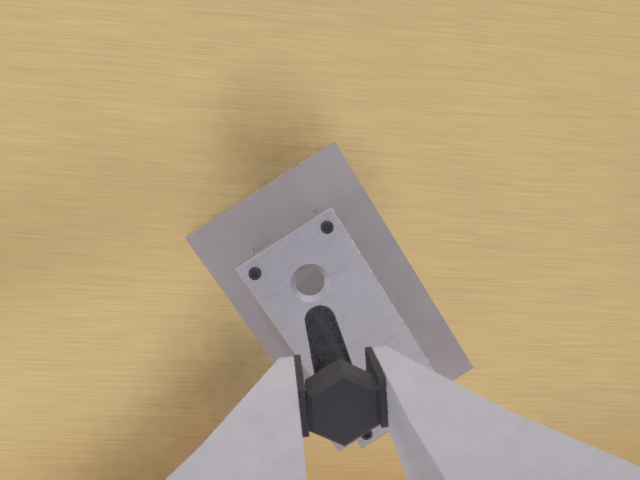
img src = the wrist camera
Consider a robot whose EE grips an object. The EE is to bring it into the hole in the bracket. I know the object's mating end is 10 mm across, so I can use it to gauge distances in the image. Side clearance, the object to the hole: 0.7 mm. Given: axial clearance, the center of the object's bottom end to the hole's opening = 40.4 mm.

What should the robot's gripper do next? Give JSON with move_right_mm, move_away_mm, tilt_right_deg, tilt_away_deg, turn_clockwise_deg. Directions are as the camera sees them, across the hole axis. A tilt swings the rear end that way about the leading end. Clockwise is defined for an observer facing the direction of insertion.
{"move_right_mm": 0.0, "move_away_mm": 0.0, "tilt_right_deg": 0, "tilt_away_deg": 0, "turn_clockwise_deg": 0}
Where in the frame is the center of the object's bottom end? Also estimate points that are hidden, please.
(320, 319)
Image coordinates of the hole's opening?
(310, 282)
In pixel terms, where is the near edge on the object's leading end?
(316, 305)
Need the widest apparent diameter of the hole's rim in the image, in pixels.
30
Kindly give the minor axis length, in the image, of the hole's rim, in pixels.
28
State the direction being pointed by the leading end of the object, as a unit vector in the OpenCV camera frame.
[-0.09, -0.21, 0.97]
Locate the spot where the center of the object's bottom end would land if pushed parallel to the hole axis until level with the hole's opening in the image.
(310, 282)
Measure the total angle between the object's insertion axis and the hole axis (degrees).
0
